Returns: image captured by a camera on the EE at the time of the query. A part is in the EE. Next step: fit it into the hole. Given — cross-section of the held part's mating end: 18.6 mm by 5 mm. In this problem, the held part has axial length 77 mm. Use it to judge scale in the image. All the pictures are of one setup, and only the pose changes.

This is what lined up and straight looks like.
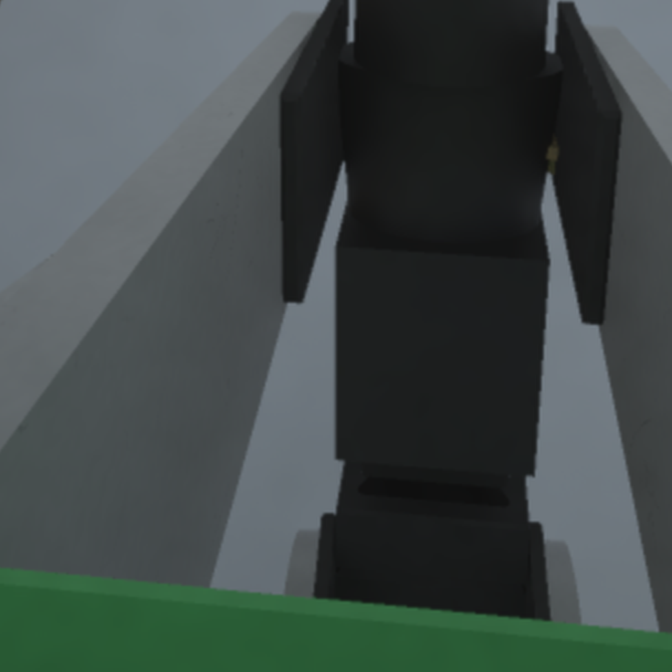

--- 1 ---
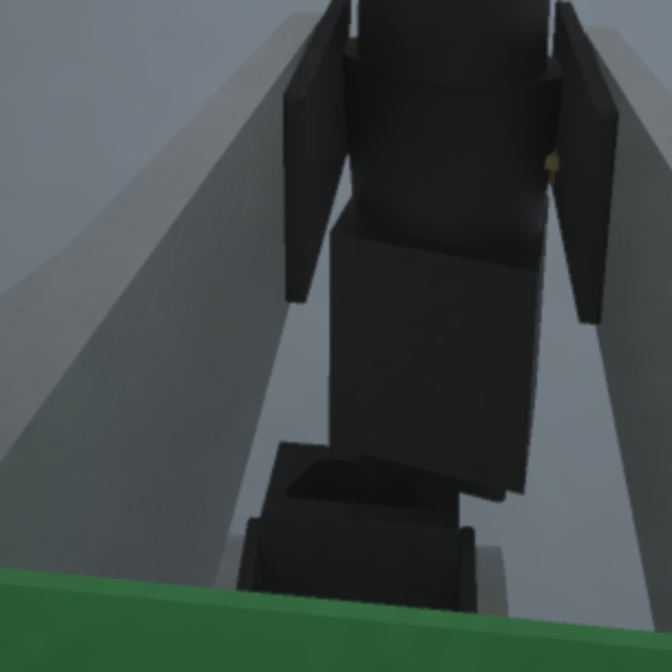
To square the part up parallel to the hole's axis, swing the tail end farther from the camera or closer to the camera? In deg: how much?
0.0°

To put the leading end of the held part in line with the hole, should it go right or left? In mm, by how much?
8.9 mm left

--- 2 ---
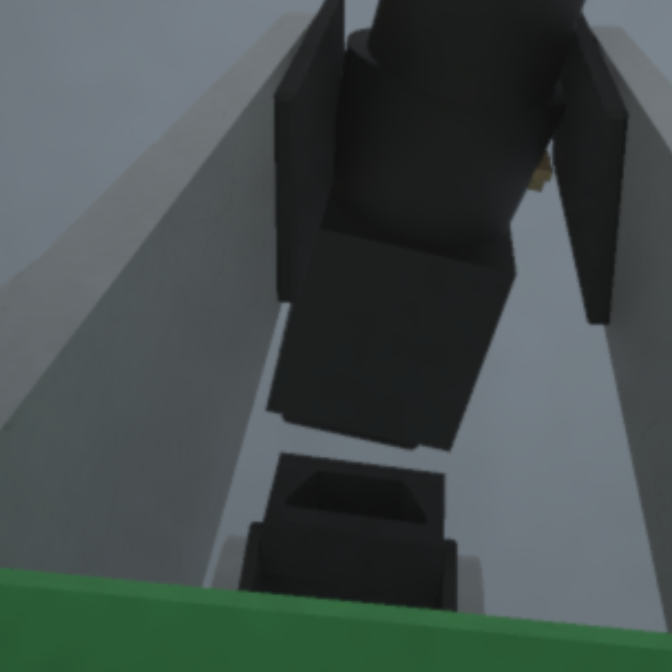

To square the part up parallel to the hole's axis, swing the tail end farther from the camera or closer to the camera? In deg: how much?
5.8° farther

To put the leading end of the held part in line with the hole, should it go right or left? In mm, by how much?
1.8 mm right

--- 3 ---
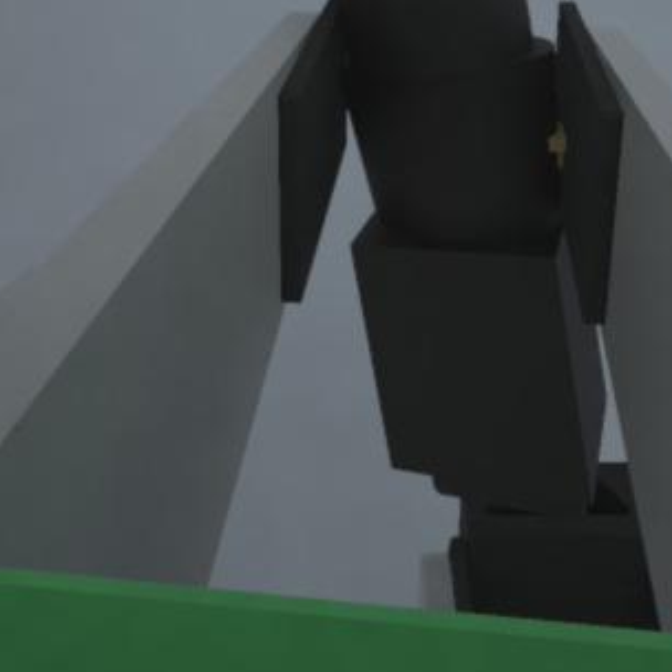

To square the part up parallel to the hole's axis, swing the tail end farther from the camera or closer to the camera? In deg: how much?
2.7° closer

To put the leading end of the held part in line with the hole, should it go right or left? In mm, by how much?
5.4 mm right

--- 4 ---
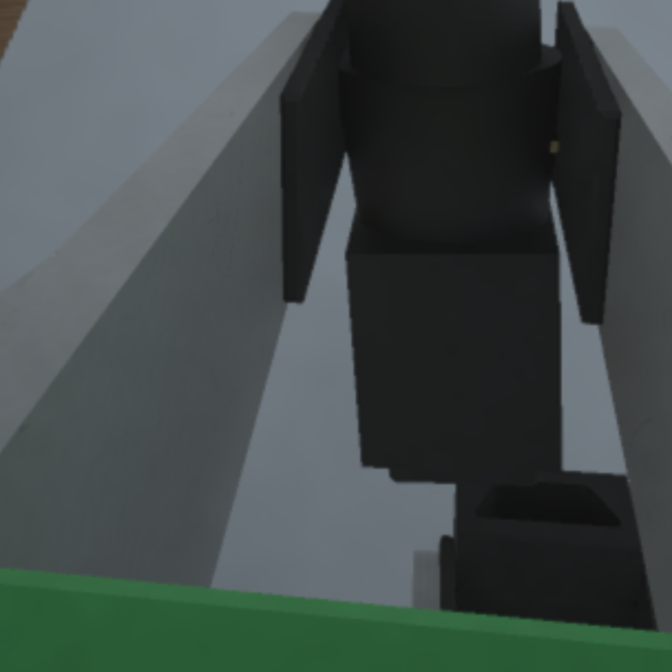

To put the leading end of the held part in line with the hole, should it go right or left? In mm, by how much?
10.9 mm right

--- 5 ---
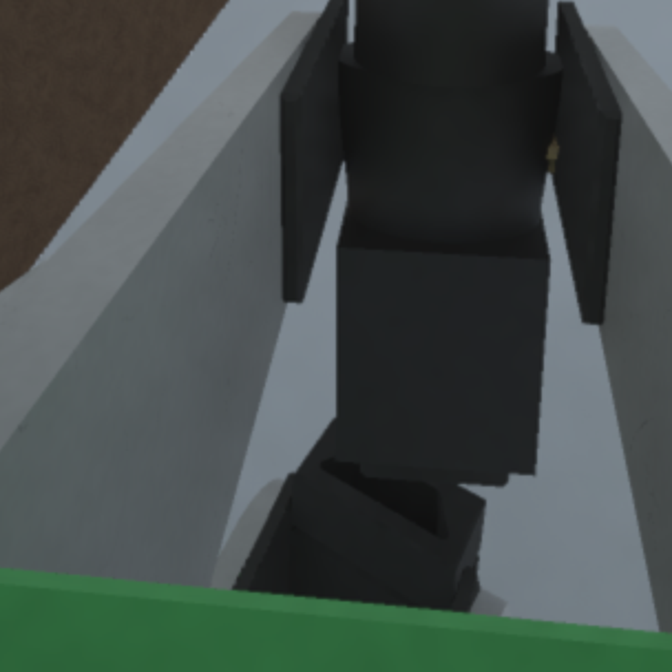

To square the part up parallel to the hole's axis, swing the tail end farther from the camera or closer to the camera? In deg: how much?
1.4° closer

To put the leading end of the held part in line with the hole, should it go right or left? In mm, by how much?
5.6 mm left
